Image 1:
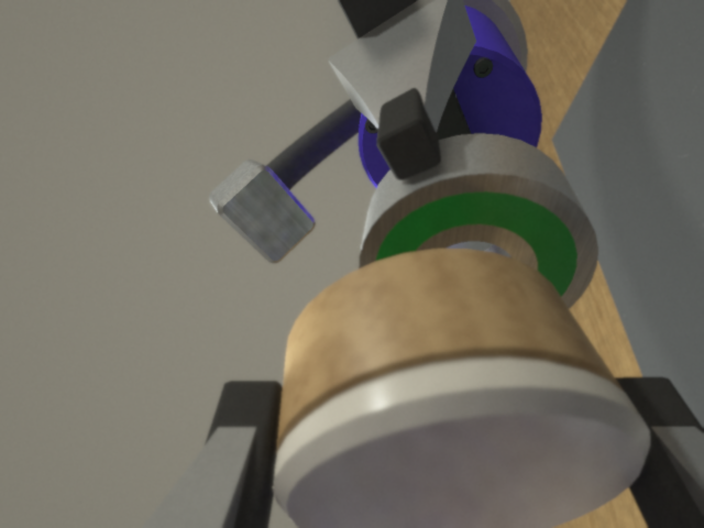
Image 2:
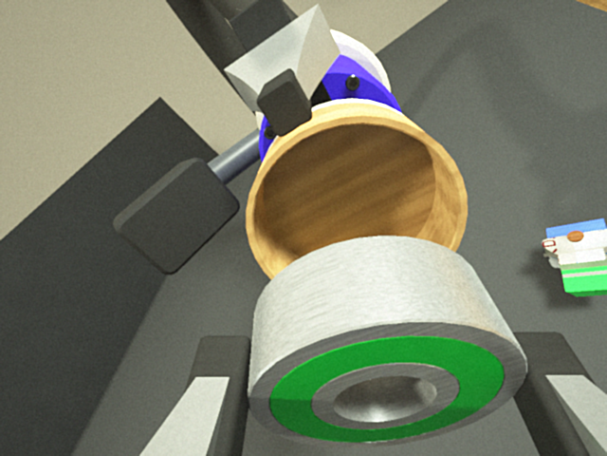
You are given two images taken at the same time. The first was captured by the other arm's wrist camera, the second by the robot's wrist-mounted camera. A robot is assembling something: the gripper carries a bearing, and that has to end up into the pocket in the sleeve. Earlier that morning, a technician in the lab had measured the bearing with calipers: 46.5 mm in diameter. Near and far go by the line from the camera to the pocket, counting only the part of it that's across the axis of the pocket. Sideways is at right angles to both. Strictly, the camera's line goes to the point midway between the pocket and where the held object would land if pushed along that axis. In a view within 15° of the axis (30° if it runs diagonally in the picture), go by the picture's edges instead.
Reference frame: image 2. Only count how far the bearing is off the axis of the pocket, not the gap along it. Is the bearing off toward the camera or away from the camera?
away from the camera

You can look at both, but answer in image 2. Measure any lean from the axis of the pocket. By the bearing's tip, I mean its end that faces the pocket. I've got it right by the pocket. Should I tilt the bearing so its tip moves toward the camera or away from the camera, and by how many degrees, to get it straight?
Tip away from the camera, 11.2°

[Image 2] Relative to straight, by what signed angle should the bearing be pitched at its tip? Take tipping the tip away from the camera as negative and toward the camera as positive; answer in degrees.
-11.2°

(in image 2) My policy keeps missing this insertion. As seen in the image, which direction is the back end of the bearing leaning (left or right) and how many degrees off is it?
Right, 2.0 degrees
